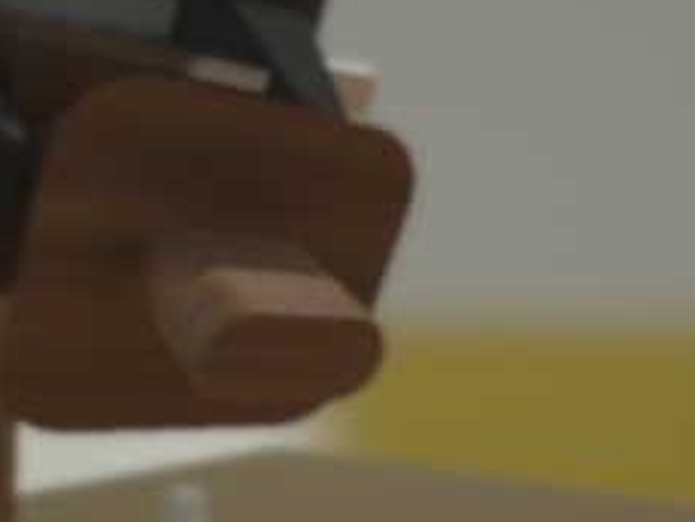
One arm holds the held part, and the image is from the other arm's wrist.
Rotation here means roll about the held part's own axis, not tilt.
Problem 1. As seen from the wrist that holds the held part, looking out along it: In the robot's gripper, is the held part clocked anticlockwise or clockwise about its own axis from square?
Anticlockwise
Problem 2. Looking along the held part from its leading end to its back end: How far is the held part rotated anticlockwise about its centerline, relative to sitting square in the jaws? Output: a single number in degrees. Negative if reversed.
-4
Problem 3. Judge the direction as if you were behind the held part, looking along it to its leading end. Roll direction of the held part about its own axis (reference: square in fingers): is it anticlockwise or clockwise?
Anticlockwise
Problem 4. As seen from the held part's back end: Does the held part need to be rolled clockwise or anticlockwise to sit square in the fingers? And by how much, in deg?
4° clockwise
